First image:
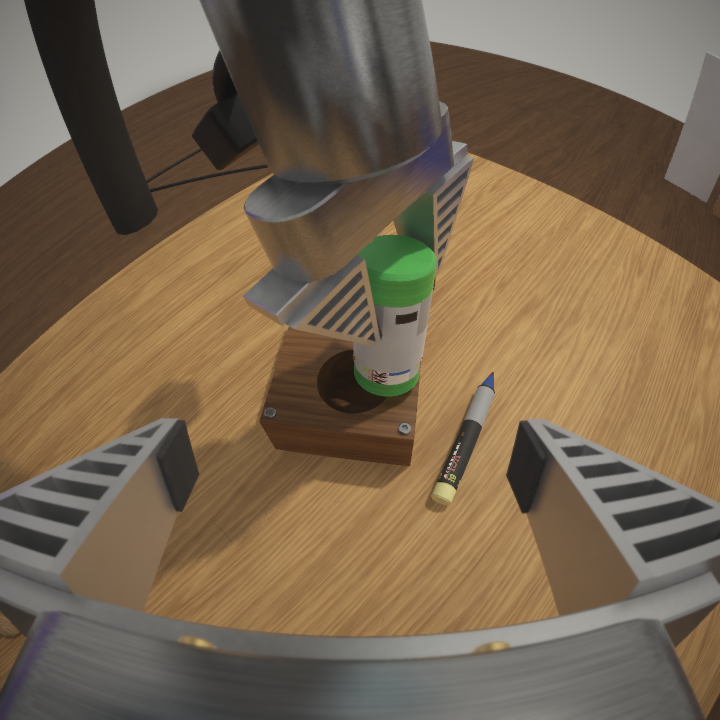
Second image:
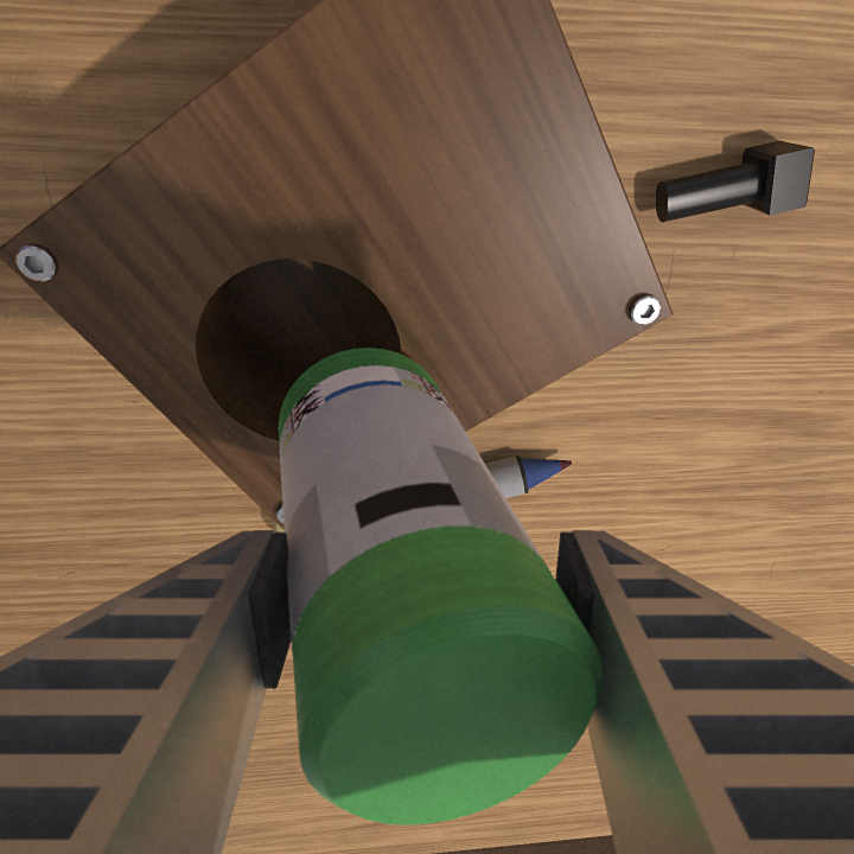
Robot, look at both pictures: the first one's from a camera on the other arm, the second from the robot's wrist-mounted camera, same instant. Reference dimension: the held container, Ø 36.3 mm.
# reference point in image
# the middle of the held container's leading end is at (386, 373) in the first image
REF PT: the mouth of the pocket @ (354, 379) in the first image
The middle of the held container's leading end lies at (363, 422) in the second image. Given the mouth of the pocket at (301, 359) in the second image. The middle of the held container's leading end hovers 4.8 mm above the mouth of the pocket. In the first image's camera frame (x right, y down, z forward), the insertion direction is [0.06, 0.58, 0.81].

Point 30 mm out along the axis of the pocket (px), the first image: (350, 347)
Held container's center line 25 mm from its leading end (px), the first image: (389, 340)
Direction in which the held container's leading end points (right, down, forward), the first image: [0.00, 0.68, 0.73]
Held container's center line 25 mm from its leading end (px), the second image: (382, 484)
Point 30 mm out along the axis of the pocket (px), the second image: (287, 434)
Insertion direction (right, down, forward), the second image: [-0.11, -0.53, 0.84]
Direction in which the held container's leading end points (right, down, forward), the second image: [-0.25, -0.48, 0.84]
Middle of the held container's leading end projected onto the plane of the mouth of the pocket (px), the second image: (362, 411)
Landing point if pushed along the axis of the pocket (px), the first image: (386, 377)

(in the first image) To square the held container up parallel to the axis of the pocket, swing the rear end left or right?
Left

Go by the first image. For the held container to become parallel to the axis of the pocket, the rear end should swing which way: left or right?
Left

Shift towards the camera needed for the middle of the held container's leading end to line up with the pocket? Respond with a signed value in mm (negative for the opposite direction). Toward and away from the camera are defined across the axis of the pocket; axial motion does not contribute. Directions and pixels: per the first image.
0.0

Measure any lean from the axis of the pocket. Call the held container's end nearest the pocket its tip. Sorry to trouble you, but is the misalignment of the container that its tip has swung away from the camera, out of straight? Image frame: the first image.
No

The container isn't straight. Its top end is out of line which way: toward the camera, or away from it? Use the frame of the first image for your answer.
away

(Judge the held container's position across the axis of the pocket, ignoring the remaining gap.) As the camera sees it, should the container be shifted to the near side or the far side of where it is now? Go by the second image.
the near side

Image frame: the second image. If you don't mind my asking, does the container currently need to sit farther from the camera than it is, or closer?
closer
